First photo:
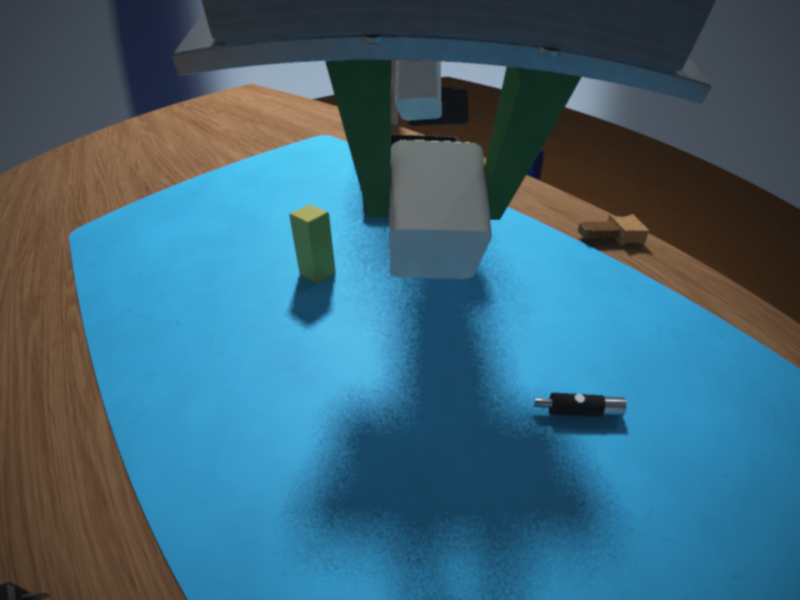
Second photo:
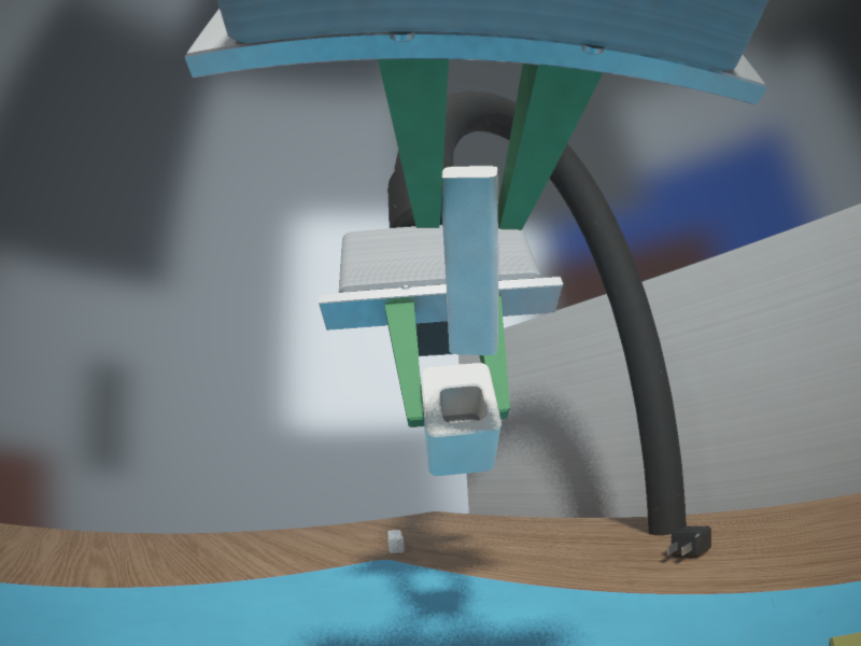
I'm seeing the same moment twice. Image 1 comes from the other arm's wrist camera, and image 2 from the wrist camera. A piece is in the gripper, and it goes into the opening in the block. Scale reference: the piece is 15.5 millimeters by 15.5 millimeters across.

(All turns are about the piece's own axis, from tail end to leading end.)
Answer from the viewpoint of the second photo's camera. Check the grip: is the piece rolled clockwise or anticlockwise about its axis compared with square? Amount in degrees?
Clockwise, 10°

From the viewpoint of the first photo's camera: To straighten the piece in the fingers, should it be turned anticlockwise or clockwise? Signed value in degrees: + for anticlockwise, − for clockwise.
-10

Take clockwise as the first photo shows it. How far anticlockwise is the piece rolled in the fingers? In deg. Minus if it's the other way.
10
